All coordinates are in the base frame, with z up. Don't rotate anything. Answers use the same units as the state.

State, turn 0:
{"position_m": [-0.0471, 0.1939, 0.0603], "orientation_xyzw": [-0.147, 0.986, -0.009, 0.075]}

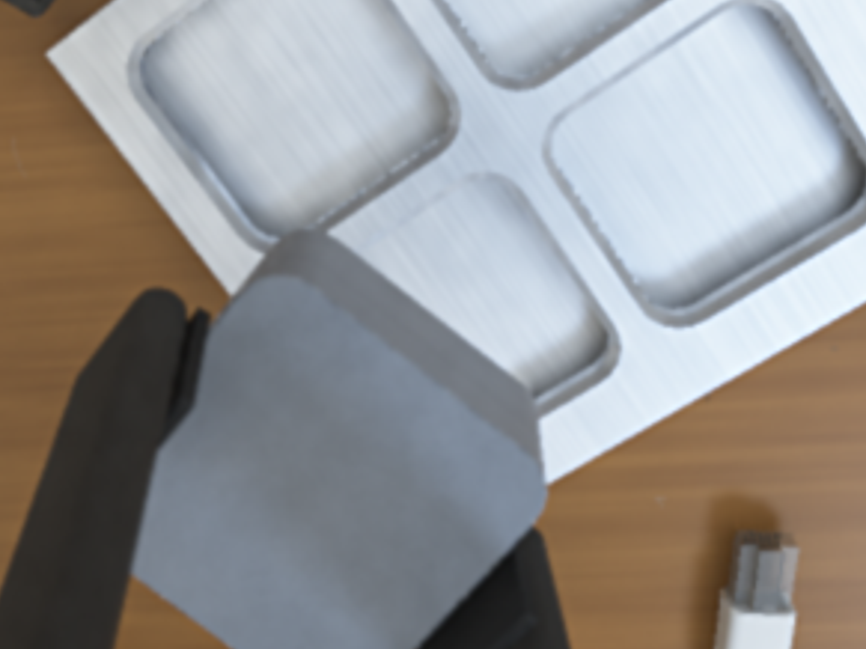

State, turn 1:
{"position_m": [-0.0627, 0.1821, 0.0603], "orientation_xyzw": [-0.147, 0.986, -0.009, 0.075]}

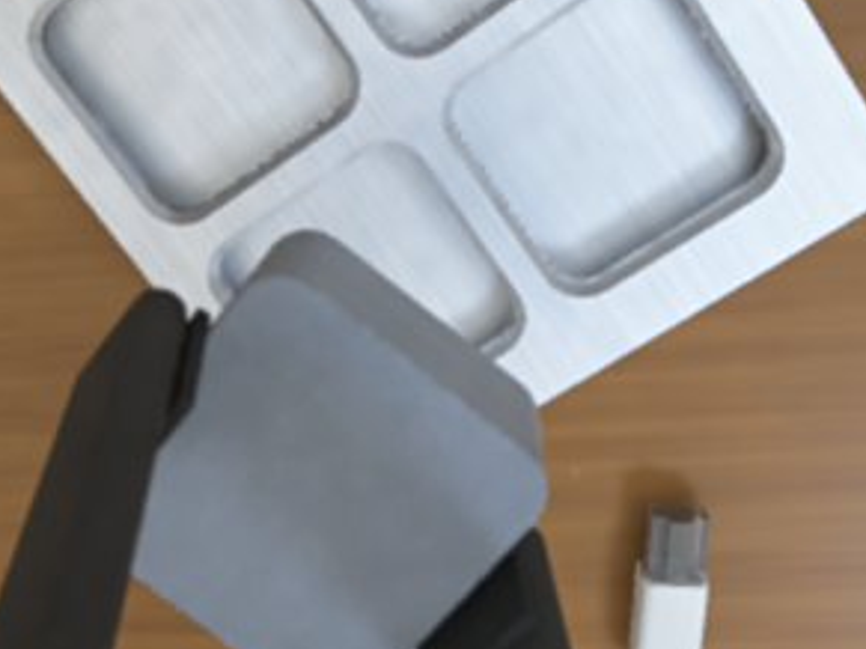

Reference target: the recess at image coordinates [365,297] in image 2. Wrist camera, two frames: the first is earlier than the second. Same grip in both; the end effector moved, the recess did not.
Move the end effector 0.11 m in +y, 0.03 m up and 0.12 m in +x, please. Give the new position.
[0.0573, 0.2921, 0.0903]
